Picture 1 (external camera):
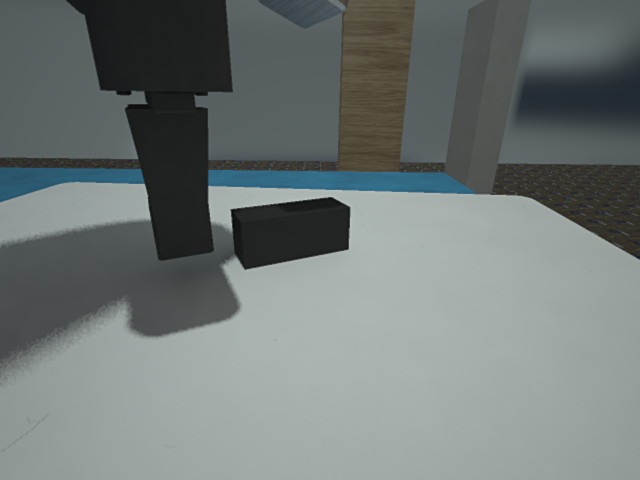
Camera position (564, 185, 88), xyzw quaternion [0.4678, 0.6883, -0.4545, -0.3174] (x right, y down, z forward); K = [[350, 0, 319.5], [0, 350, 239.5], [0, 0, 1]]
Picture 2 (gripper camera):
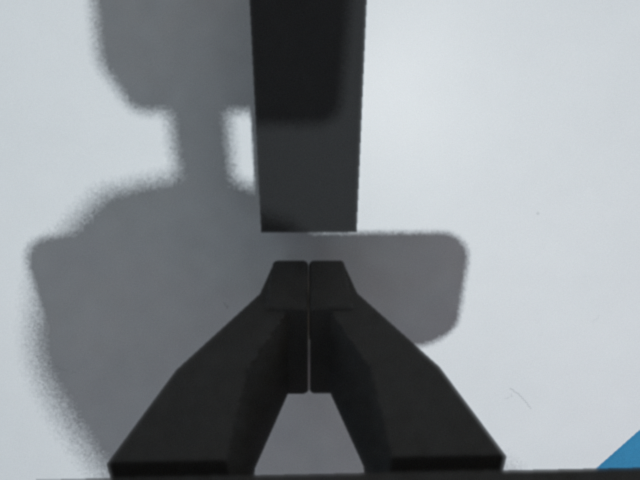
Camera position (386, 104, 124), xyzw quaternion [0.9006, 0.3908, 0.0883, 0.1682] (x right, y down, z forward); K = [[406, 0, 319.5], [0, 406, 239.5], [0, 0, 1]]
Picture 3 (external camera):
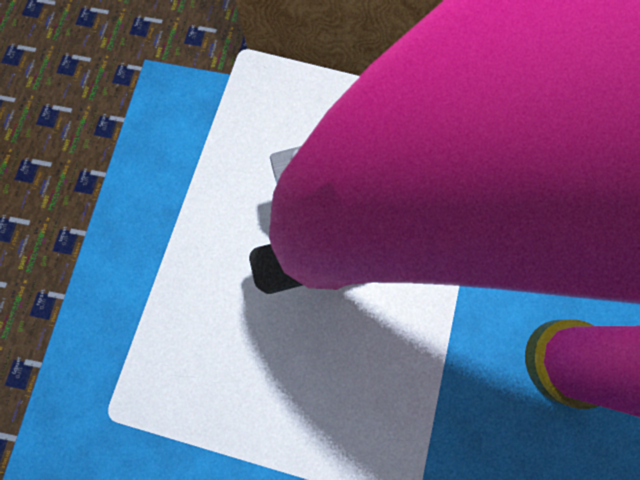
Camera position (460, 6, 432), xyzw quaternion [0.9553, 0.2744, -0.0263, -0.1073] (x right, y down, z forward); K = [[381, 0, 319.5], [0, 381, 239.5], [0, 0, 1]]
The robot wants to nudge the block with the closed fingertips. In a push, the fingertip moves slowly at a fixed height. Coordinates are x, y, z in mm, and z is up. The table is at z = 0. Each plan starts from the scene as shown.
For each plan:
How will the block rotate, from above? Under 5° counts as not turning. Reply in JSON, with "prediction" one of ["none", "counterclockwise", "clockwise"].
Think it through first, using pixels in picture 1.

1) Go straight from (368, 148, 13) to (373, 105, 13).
Center of mass: (291, 230)
Path: (378, 230) to (308, 223)
Looking along the push, its line passes 15 mm right of the center of mass.
Pushing on the right turns it counterclockwise.
Answer: {"prediction": "counterclockwise"}

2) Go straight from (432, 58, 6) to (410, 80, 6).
Center of mass: (291, 230)
Path: (185, 258) to (243, 249)
Looking along the push, its line passes 1 mm left of the center of mass.
That leaves almost no lever to turn it.
Answer: {"prediction": "none"}

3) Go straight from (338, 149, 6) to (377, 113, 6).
Center of mass: (291, 230)
Path: (388, 226) to (318, 238)
The line of the push goes through the center of mass.
That leaves almost no lever to turn it.
Answer: {"prediction": "none"}
